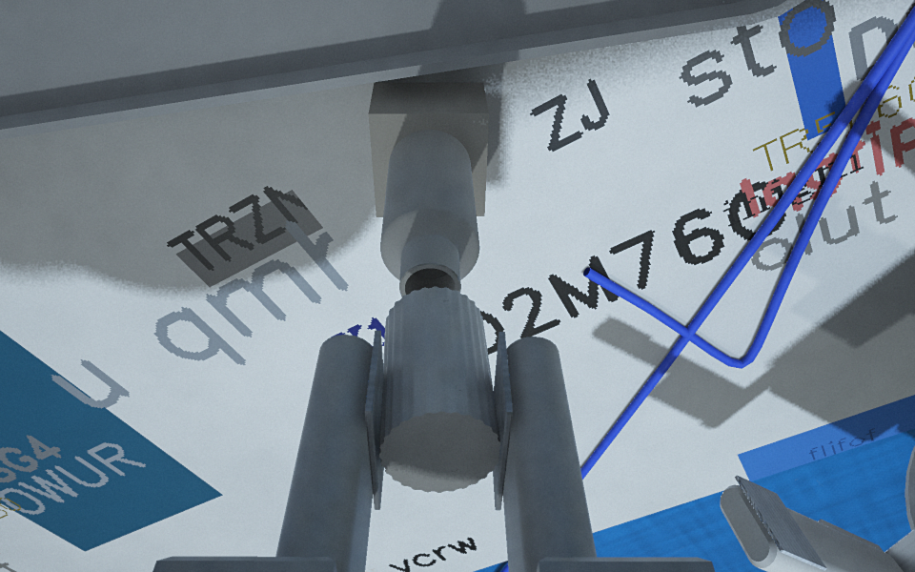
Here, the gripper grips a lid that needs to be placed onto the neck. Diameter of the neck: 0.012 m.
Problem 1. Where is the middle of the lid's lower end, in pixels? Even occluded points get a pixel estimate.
(434, 326)
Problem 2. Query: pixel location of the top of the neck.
(430, 288)
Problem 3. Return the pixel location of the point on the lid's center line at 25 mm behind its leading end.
(439, 434)
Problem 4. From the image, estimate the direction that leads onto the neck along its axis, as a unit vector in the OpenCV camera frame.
[-0.04, -0.61, 0.79]
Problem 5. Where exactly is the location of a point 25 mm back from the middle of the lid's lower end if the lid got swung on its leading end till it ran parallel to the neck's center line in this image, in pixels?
(435, 438)
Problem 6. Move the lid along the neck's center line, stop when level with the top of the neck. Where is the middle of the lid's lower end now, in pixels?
(434, 285)
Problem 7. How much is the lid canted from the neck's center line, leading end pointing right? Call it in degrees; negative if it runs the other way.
-1.4
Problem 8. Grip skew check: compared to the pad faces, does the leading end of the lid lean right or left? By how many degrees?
Left, 2.6°
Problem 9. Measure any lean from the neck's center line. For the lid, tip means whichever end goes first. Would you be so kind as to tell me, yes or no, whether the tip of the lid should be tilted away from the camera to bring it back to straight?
No
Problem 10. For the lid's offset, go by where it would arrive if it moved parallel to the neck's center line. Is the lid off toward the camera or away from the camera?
toward the camera
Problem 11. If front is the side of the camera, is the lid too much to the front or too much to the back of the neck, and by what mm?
Too much to the front, 0.9 mm.
